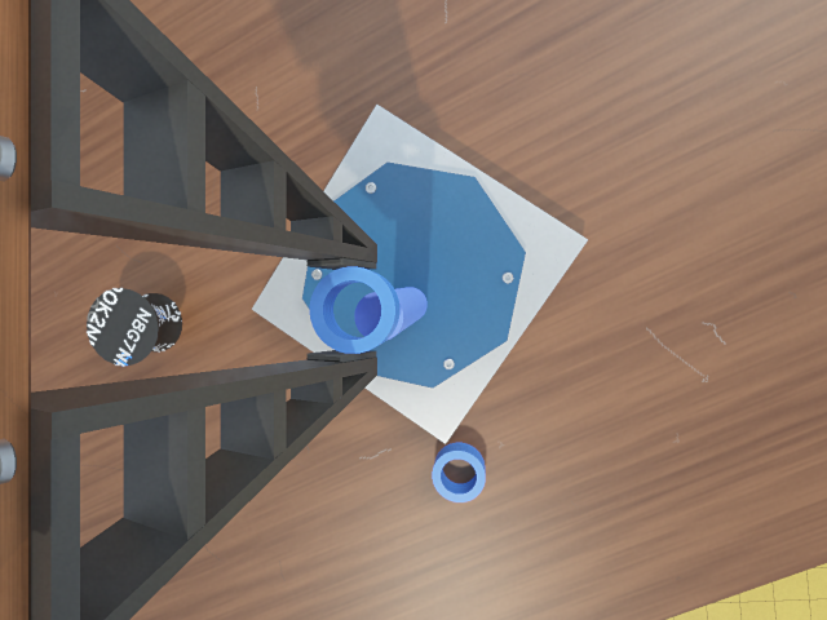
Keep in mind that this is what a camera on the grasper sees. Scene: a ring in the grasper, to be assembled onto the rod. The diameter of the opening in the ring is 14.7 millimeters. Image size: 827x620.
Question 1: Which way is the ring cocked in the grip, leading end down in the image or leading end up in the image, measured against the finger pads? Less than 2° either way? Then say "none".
none

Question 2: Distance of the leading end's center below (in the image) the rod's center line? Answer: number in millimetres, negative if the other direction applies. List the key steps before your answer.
Leading end at (360, 309), rod at (378, 316)
Gap along the axis ≈ 1.8 mm
Pushed straight on, it lands at (361, 309)
Its miss has a component of 7.2 px up in the image
Scale that way ≈ 3.69 px/mm
Offset = 7.2 / 3.69 = 2.0 mm
Final answer: -2.0

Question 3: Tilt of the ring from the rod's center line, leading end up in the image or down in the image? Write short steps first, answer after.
Leading end at (360, 309)
10 mm back along its center line: (352, 310)
If it were straight, that would be at (350, 312)
The difference has a component of 2.2 px up in the image
At about 4.03 px/mm, that's 2.2 / 4.03 = 0.5 mm
Its rear end leans asin(0.5 / 10) = 3° that way, so its leading end points down in the image
Final answer: down
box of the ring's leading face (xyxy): [321, 269, 400, 349]
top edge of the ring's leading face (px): (360, 269)
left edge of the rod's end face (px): (354, 316)
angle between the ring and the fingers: 24°
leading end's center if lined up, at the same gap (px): (377, 317)
